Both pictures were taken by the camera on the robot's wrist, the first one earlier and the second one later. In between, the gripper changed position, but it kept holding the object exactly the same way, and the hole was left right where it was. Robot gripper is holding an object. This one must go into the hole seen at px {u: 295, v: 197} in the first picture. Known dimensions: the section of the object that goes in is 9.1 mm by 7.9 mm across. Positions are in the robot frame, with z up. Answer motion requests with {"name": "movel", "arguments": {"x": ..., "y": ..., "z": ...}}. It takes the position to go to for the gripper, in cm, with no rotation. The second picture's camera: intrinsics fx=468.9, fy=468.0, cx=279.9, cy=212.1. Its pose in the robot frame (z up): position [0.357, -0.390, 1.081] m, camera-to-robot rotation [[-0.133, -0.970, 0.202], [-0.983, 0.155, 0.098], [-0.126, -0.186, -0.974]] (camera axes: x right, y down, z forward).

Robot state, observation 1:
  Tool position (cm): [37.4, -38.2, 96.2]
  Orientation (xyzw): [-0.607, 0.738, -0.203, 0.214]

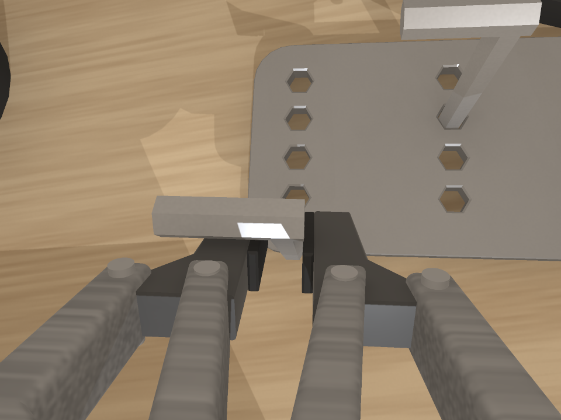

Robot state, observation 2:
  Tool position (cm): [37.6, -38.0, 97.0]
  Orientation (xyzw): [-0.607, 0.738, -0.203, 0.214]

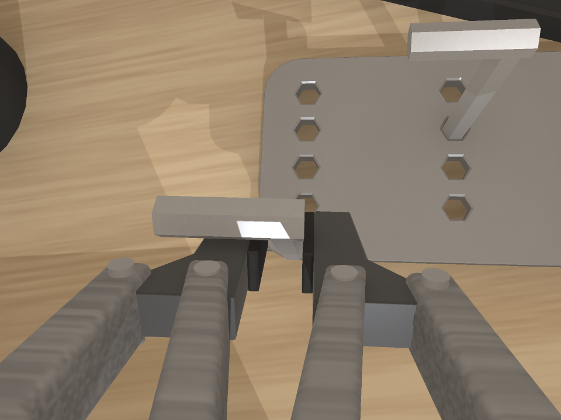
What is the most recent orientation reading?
[-0.607, 0.738, -0.203, 0.214]

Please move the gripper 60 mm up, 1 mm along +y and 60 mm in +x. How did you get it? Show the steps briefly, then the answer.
Now at [37.6, -38.0, 97.0]
Move by [6.0, 0.1, 6.0]
x: 37.6 + 6.0 = 43.6
y: -38.0 + 0.1 = -37.9
z: 97.0 + 6.0 = 103.0
Answer: {"name": "movel", "arguments": {"x": 43.6, "y": -37.9, "z": 103.0}}
